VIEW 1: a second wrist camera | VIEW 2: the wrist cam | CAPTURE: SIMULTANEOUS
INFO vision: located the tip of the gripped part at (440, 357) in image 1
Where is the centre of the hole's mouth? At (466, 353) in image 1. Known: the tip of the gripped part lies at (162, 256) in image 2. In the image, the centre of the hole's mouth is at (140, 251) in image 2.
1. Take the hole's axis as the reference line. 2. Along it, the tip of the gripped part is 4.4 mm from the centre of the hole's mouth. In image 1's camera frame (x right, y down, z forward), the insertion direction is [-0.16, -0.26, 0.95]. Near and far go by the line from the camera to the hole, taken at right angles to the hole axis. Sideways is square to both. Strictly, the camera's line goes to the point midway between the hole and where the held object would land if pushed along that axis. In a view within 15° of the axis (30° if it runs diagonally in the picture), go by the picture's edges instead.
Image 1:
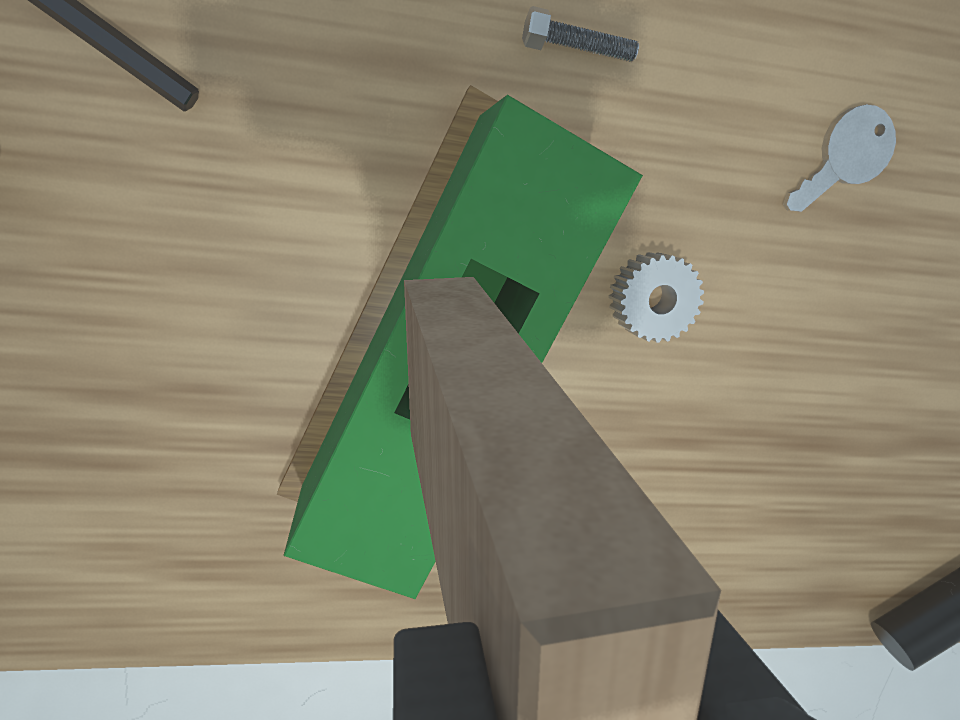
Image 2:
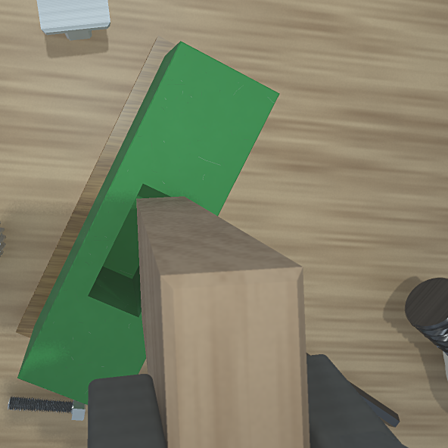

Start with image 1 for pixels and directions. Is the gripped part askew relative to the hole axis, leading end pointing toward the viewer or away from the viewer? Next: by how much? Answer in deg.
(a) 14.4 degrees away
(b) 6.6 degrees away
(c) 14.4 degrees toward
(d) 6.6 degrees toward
d
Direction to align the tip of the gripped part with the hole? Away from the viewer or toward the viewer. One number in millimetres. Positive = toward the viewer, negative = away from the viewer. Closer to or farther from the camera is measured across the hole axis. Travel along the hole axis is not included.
-3
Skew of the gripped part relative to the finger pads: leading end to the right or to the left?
Left
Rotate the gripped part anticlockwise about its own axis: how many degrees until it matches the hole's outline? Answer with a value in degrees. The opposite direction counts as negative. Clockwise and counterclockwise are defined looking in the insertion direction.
-28.3
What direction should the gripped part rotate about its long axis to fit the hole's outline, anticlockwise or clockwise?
Clockwise
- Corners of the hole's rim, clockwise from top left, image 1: (470, 258), (539, 293), (462, 441), (393, 413)
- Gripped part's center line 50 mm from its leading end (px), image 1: (482, 469)
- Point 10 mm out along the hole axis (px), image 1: (472, 364)
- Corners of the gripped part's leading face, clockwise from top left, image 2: (140, 201), (180, 199), (185, 310), (145, 312)
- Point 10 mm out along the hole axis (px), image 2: (143, 261)
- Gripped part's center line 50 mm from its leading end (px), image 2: (181, 303)
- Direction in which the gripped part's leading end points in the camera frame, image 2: [-0.06, -0.02, 1.00]
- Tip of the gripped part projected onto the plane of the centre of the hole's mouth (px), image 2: (161, 252)
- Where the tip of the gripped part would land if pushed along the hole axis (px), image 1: (438, 352)
